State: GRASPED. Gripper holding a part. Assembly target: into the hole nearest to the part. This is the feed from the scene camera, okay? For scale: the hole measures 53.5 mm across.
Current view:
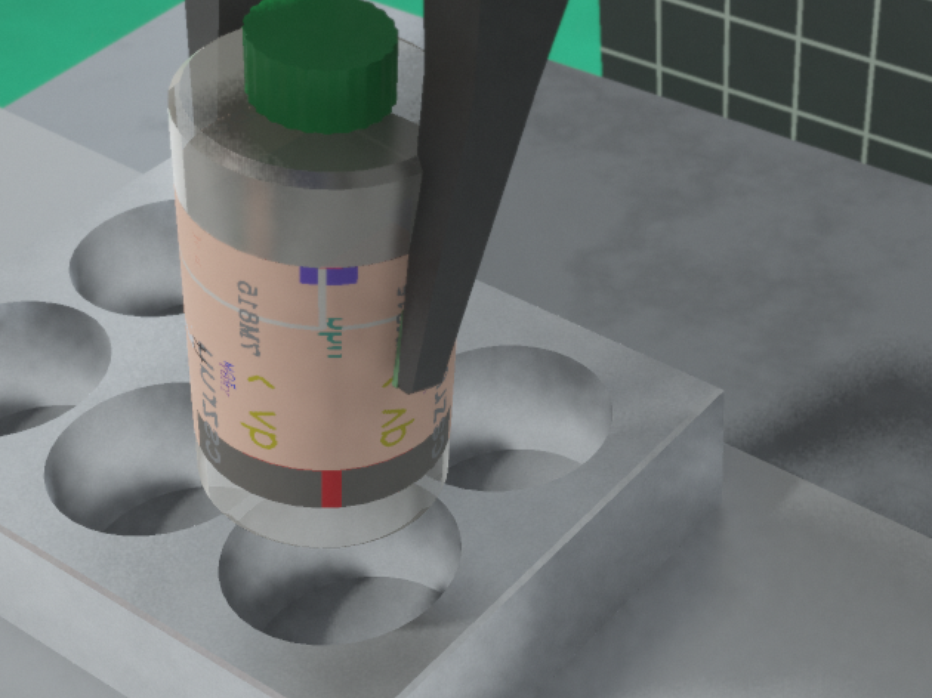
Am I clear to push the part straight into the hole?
Not yet. Swing the part's top 7.8° left and 3.3° farther from the camera, pivoting on its lower end. Move the part 2.4 mm farther from the camera. Then slide it straight in.
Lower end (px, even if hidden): (324, 465)
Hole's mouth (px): (340, 554)
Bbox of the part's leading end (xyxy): [209, 390, 437, 547]
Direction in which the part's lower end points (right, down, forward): [-0.15, 0.69, 0.71]
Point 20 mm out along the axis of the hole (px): (327, 489)
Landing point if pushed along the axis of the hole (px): (344, 561)
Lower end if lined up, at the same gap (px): (320, 458)
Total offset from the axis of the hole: 2.4 mm
